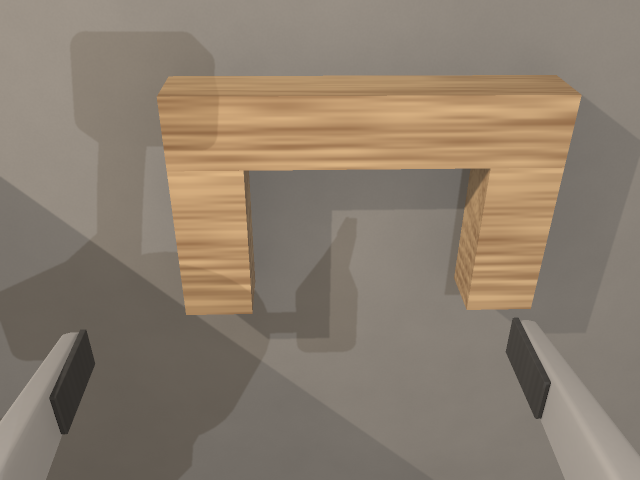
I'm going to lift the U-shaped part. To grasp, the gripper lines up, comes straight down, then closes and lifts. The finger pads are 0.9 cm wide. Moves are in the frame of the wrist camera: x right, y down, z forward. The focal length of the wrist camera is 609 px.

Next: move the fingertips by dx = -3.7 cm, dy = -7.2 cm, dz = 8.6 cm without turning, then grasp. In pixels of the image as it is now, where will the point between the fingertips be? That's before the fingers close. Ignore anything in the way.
(202, 88)

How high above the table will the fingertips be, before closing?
1.4 cm

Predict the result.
A finger hits the U-shaped part on the way in.

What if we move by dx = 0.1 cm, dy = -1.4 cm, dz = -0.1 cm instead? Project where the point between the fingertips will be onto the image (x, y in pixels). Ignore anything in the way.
(308, 271)

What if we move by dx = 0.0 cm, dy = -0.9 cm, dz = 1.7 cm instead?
(304, 290)

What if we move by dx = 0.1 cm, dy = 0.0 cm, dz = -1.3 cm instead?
(305, 352)
